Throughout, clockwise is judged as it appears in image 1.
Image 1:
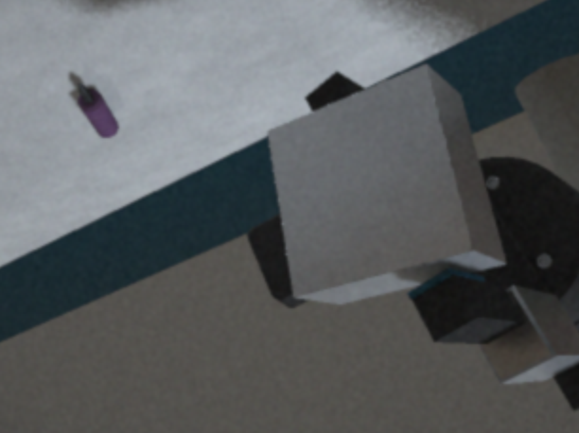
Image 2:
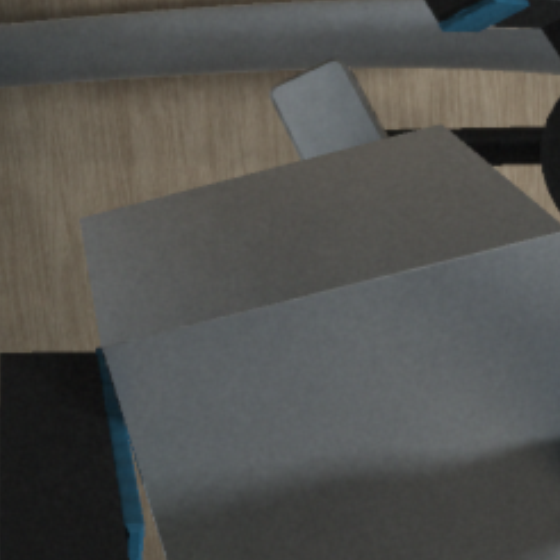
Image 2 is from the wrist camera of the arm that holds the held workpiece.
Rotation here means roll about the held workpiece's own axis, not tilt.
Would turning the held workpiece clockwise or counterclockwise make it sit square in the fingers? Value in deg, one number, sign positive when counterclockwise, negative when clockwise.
+17

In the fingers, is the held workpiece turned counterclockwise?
no
